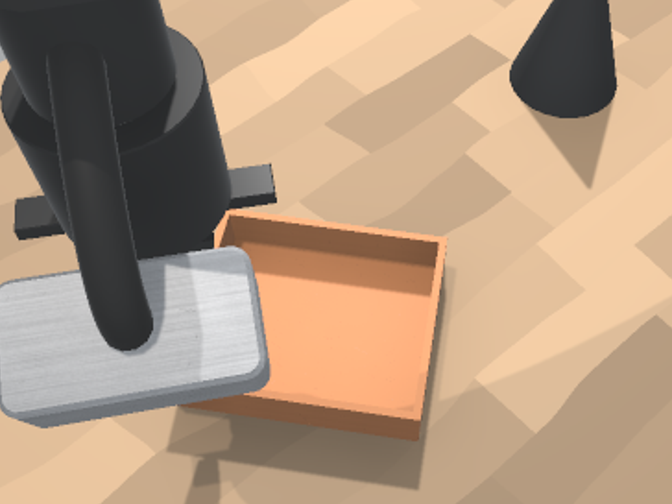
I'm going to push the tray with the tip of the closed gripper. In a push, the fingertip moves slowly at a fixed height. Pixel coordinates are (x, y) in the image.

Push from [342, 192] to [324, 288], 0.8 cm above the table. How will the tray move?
It slides along with almost no turn.
